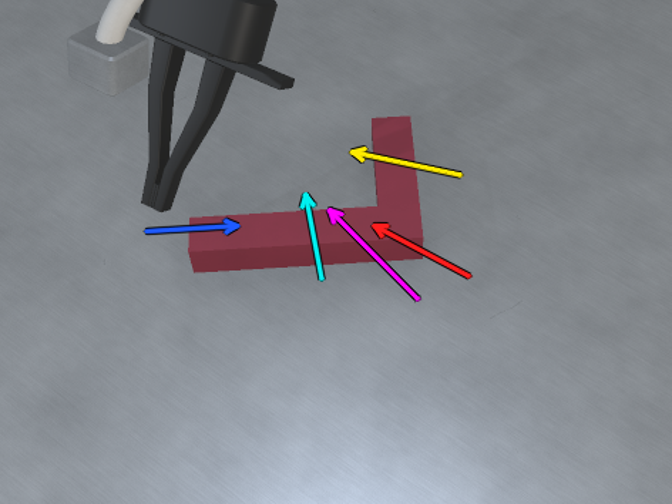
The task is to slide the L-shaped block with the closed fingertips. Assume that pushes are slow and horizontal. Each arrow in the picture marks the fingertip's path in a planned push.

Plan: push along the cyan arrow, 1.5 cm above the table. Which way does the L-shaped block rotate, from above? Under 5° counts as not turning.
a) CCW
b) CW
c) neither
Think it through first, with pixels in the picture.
The push goes from [321, 278] to [305, 194].
In the picture, it goes mostly up.
The center of mass is at [336, 215].
The push's line passes left of the center of mass.
Pushing up, left of the center of mass, turns it clockwise.
Answer: b
